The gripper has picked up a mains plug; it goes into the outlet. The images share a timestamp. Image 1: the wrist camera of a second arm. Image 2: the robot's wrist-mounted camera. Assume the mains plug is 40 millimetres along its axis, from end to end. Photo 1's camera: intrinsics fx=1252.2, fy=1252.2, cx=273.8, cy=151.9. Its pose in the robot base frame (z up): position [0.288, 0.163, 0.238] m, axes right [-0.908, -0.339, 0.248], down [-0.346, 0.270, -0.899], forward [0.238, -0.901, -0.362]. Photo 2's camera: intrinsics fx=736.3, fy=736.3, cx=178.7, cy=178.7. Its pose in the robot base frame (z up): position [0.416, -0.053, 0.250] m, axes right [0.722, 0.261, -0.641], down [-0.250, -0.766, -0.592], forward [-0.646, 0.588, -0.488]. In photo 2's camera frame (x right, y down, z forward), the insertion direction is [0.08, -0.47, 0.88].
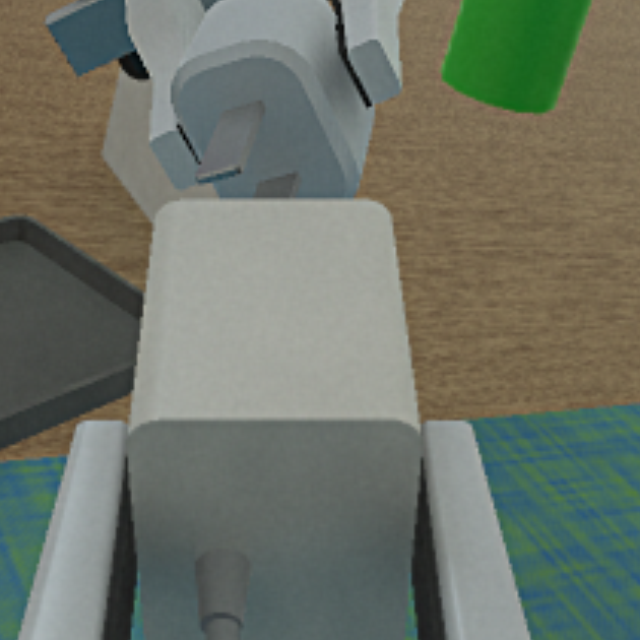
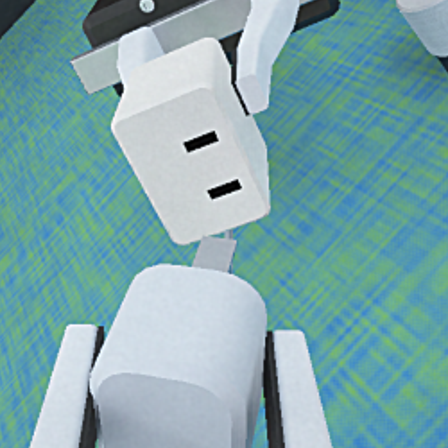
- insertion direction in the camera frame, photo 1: [0.00, 0.55, -0.83]
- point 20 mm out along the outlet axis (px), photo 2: (209, 213)
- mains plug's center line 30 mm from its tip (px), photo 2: (181, 391)
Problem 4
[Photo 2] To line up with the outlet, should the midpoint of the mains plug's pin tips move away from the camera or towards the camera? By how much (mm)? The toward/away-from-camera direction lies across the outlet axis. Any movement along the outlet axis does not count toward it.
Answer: towards, 5 mm
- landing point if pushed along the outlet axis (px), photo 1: (232, 372)
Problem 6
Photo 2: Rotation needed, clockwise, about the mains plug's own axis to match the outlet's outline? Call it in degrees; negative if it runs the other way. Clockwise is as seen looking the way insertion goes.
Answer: -24
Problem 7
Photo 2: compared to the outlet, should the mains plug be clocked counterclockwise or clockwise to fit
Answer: counterclockwise
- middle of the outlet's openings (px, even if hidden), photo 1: (231, 332)
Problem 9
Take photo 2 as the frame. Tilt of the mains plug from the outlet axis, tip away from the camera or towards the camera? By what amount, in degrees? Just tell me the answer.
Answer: towards, 5°
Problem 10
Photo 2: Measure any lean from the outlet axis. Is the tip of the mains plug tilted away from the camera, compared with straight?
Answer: No
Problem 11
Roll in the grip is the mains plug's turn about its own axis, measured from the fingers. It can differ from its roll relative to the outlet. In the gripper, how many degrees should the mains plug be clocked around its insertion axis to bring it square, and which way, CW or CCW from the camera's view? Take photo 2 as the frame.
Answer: 3° CW
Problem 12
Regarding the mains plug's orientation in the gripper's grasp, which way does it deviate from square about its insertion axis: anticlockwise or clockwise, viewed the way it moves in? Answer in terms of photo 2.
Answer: Anticlockwise
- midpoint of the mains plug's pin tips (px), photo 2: (220, 267)
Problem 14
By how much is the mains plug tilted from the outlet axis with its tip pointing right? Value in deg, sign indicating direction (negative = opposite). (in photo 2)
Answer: +9
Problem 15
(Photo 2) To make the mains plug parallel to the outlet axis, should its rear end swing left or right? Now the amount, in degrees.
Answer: right, 9°
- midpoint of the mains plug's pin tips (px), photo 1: (237, 214)
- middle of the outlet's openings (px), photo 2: (212, 166)
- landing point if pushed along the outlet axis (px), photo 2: (223, 188)
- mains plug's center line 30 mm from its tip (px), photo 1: (278, 100)
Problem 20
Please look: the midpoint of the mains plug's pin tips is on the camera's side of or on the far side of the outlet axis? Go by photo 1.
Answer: far side
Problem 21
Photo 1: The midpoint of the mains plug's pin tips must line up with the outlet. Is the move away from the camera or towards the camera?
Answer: towards
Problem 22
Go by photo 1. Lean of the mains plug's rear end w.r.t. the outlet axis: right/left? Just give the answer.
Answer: right
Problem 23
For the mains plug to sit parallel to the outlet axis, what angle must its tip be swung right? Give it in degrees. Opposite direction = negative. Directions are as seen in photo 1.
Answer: +11
